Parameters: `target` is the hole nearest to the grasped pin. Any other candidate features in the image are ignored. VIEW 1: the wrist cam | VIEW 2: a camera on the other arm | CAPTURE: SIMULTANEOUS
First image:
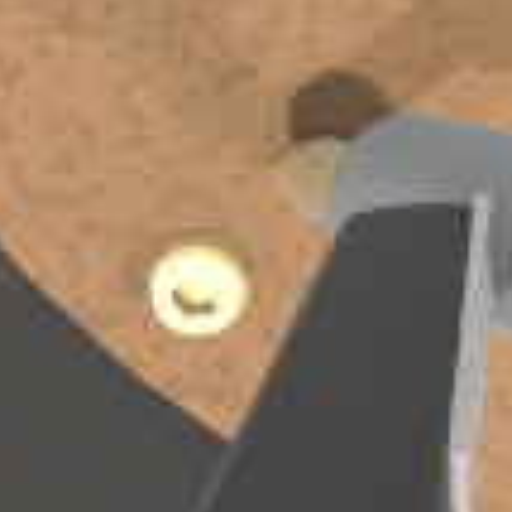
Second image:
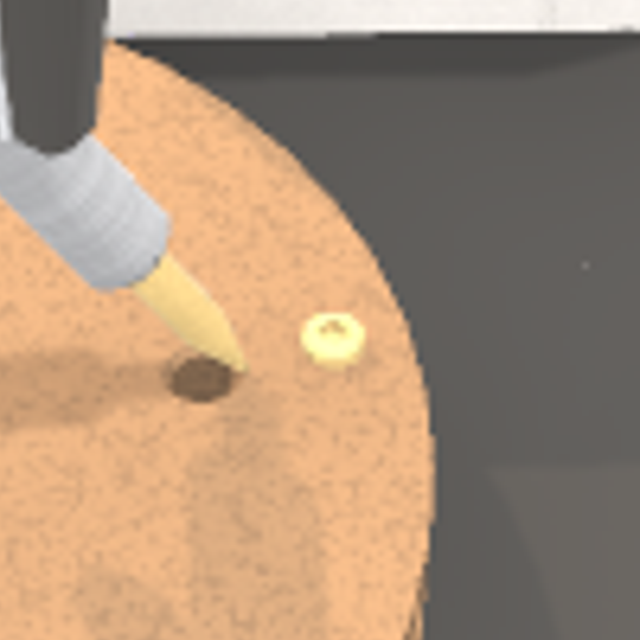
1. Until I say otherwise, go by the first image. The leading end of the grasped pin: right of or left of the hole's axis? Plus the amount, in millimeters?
2.8 mm left

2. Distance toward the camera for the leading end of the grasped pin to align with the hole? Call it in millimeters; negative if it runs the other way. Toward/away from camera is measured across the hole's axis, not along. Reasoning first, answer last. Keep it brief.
The first image: tip at (277,167), hole at (333,128)
The second image: tip at (245,369), hole at (202,372)
Let g be the gap along the axis, d the offset away from the first image's camera, and s the offset to the right in the first image
s ≈ -2.8 mm
In the first image it looks 2.9 mm out along the axis: 0.44 g + 0.9 d + 0.01 s = 2.9
In the second image it looks 0.1 mm out along the axis: 0.67 g + 0.48 d + 0.56 s = 0.1
Solving: g = 0.2 mm, d = 3.1 mm
So: 3.1

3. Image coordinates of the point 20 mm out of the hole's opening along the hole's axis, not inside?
(298,288)

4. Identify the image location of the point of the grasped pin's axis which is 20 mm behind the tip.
(410,203)

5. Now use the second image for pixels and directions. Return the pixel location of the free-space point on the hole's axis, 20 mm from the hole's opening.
(198,225)

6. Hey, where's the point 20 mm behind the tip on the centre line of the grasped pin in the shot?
(124,245)

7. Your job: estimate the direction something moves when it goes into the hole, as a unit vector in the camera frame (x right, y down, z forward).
[0.10, 0.74, 0.67]

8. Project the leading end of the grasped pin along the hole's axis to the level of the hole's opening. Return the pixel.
(245,372)

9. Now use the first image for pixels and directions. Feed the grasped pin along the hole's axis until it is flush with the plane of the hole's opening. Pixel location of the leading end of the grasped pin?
(278,164)

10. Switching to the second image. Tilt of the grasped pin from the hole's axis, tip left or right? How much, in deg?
34° right

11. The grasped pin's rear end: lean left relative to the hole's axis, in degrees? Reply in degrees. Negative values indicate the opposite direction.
34
